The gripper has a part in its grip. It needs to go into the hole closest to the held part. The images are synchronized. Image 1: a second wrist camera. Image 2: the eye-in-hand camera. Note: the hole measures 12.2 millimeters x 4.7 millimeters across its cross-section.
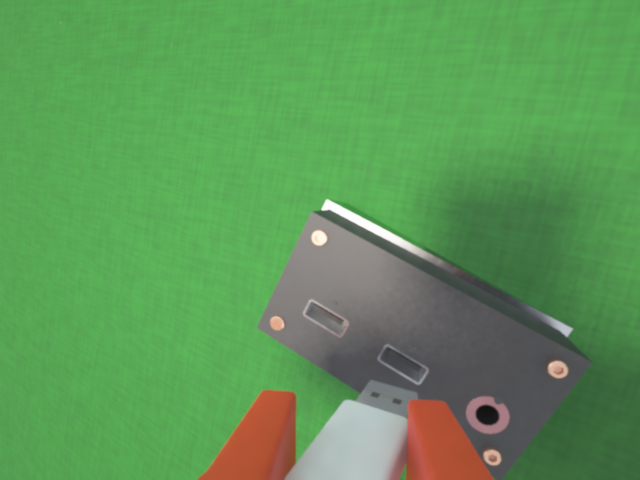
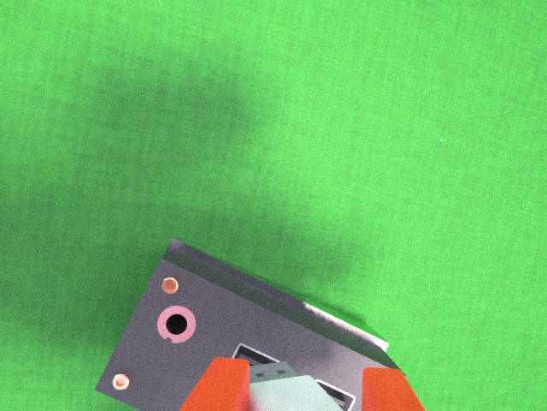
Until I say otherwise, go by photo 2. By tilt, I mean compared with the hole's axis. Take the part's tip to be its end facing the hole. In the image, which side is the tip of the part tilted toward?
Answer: Left

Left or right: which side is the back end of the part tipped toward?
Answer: Right

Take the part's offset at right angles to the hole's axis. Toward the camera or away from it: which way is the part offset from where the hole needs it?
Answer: Toward

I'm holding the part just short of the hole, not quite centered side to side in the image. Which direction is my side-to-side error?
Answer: Rightward.

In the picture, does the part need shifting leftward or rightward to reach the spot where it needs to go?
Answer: It needs shifting leftward.

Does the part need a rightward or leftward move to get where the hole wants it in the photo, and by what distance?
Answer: Leftward, 1.8 mm

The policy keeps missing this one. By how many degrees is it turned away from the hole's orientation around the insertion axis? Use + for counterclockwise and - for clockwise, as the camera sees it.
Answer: 26°

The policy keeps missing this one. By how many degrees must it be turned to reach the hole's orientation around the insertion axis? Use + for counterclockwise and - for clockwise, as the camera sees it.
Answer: -26°

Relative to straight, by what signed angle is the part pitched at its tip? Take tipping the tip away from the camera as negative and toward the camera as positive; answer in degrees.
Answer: -2°

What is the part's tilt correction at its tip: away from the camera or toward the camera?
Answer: The tip needs 2° toward the camera.
